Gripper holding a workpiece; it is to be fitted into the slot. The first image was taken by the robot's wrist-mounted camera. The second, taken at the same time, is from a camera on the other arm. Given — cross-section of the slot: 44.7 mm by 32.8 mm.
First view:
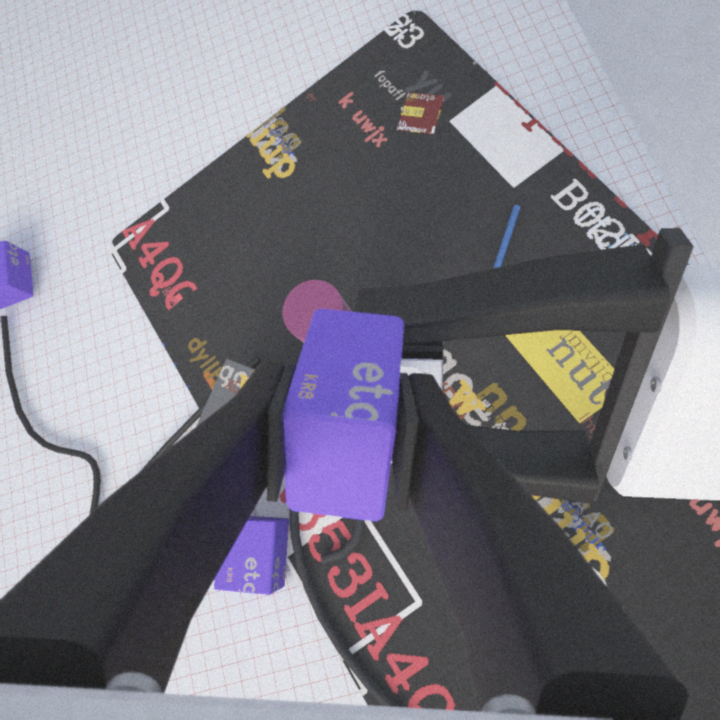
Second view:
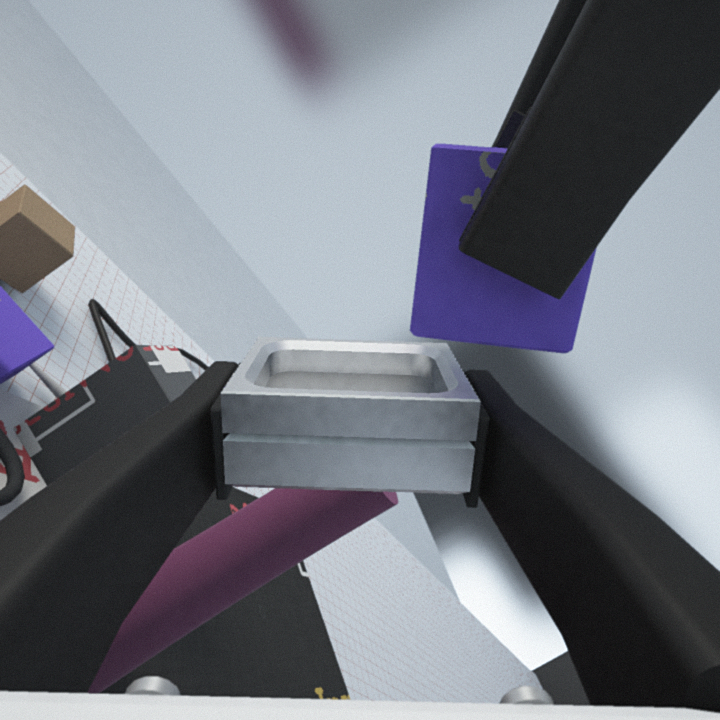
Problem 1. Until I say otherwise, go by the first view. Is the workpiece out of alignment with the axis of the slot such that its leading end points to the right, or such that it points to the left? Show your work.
Leading end at x=356, y=362
30 mm back along its center line: x=342, y=436
If it were straight, that would be at x=338, y=439
The difference has a component of 3.4 px to the right
At about 3.87 px/mm, that's 3.4 / 3.87 = 0.9 mm
Its back end leans asin(0.9 / 30) = 2° that way, so its leading end points to the left
Answer: left

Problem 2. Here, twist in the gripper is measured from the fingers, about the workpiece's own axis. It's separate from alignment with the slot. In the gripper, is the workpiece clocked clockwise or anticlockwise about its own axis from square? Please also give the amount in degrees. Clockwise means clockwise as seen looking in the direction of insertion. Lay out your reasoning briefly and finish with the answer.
Across its leading end, its midline runs from x=317, y=357 to x=395, y=366
Square in the fingers, that would run from x=317, y=357 to x=395, y=367
So it's rolled about 1° anticlockwise
Answer: 1 degree anticlockwise

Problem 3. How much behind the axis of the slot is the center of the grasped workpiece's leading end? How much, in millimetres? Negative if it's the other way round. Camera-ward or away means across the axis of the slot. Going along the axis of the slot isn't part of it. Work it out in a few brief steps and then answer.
The first view: leading end at x=356, y=362, slot at x=380, y=416
The second view: leading end at x=484, y=330, slot at x=352, y=363
Let g be the gap along the axis, d the offset away from the first view's camera, and s the offset to the right in the first view
s ≈ -11.0 mm
In the first view it looks -14.8 mm out along the axis: 0.75 g + 0.66 d + 0.03 s = -14.8
In the second view it looks 33.2 mm across the axis (right is positive): -0.98 d - 0.2 s = 33.2
Solving: g = 8.5 mm, d = -31.6 mm
Answer: -31.6

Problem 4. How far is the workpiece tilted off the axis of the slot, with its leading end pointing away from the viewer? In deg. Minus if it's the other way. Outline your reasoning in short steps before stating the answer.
Leading end at x=356, y=362
30 mm back along its center line: x=342, y=436
If it were straight, that would be at x=338, y=439
The difference has a component of 3.5 px toward the viewer
At about 2.43 px/mm, that's 3.5 / 2.43 = 1.4 mm
Its back end leans asin(1.4 / 30) = 3° that way, so its leading end points away from the viewer
Answer: 3

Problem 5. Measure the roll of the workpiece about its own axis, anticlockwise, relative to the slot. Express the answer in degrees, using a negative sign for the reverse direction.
-8
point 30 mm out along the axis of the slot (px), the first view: x=368, y=487
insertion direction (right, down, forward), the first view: [0.15, -0.66, 0.73]
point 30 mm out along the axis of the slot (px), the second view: x=356, y=239
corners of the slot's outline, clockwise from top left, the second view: x=272, y=341, x=432, y=347, x=453, y=390, x=248, y=383
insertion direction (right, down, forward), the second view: [-0.04, 0.95, 0.31]
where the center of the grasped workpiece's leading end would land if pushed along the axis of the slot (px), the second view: x=481, y=362
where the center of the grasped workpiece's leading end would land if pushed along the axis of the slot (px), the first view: x=360, y=344
